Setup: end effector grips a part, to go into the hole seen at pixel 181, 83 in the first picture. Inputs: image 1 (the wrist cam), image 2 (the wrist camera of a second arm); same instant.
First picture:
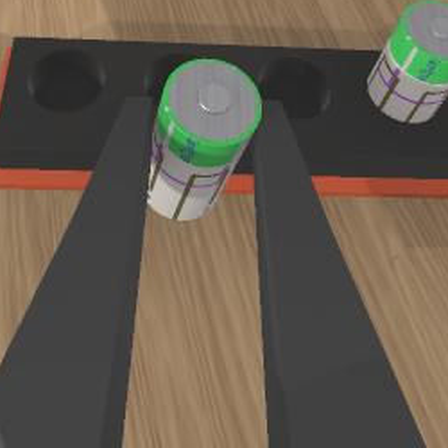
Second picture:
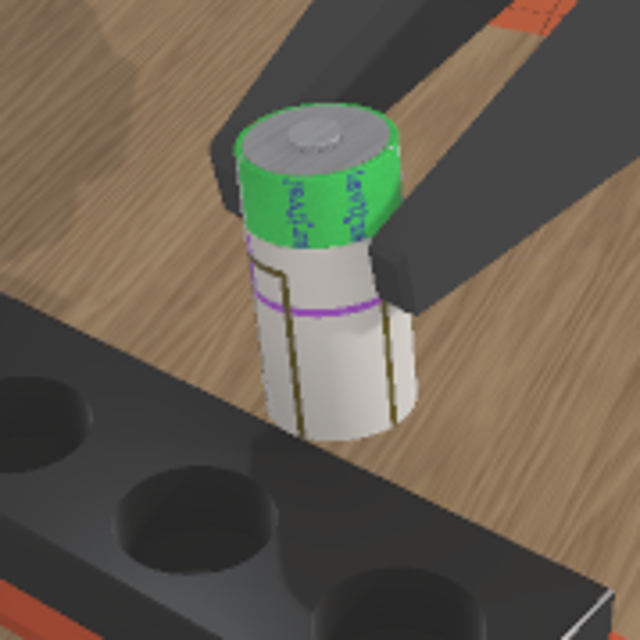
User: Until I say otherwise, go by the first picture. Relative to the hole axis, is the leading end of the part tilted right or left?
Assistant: left

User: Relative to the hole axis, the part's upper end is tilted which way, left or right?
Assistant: right

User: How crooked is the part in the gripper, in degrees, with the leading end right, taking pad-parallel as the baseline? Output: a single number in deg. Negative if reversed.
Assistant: -11

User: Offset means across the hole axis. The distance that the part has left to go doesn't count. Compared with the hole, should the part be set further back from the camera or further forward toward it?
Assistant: Further back

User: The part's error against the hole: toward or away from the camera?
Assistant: Toward
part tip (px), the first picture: (180, 180)
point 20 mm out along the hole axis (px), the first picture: (186, 50)
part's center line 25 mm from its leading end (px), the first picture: (195, 144)
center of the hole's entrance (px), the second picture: (194, 519)
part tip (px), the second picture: (341, 399)
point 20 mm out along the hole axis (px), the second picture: (187, 423)
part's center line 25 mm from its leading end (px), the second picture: (329, 274)
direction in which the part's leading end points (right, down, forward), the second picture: [0.10, 0.80, 0.59]
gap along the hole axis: 1.3 mm
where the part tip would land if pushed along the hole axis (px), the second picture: (341, 405)
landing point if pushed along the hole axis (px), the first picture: (179, 182)
